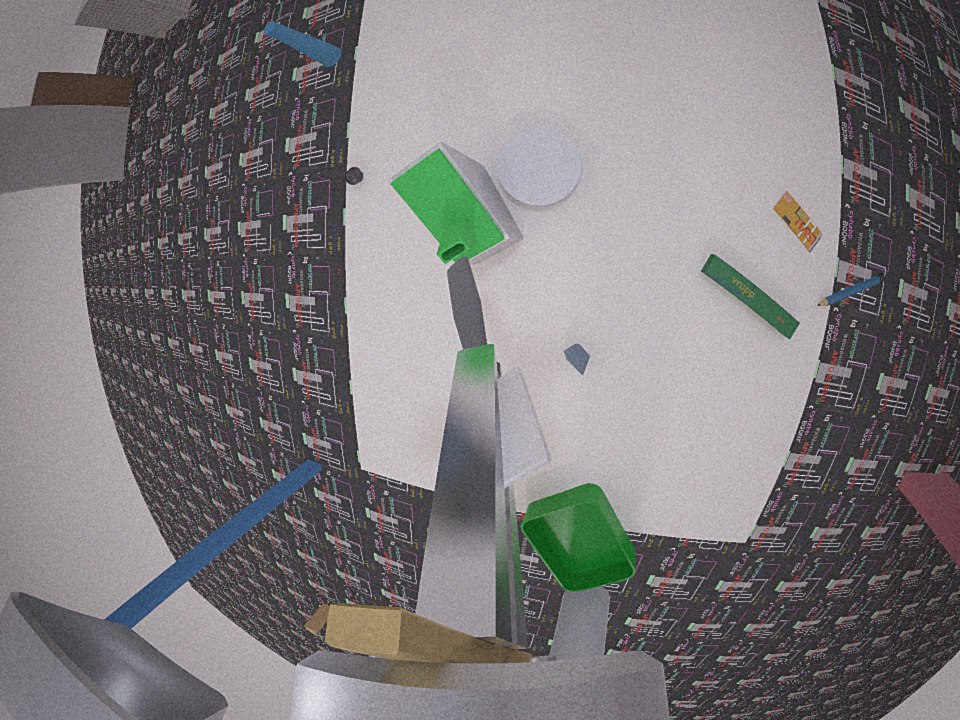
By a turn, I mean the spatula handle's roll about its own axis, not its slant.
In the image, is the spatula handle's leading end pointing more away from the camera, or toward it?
Away

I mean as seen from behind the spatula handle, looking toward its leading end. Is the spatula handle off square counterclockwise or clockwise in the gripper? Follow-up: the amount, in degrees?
Counterclockwise, 25°

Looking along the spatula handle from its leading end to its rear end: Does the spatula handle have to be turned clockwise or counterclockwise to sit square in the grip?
Counterclockwise

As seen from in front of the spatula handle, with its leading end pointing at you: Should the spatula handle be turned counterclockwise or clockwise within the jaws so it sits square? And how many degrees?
Counterclockwise, 25°
